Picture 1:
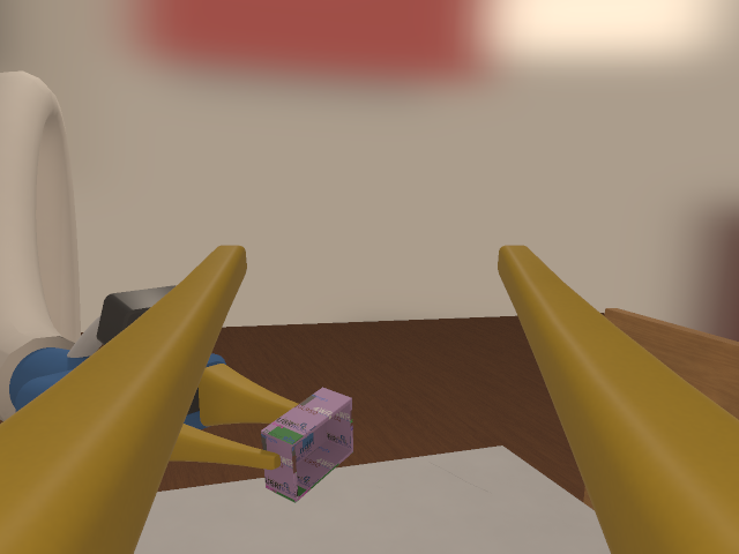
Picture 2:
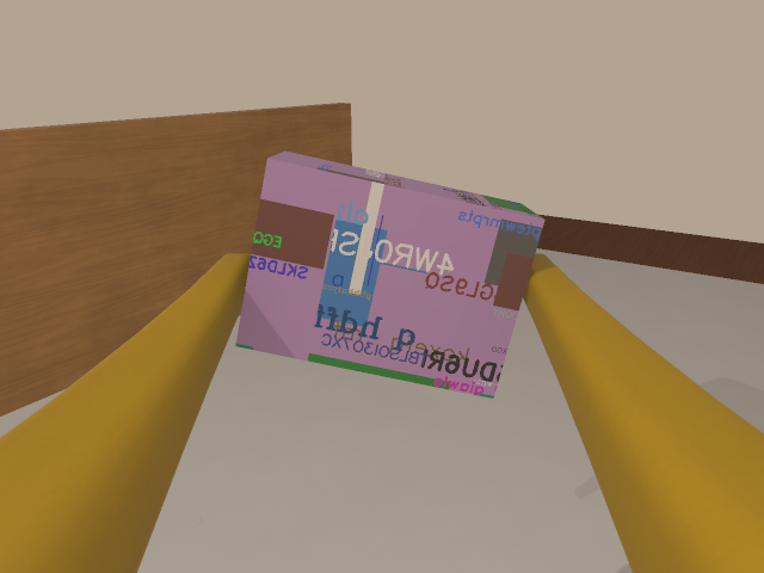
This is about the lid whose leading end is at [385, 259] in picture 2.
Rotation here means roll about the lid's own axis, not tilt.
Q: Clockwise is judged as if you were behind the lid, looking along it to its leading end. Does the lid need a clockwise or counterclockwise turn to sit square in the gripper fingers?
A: counterclockwise
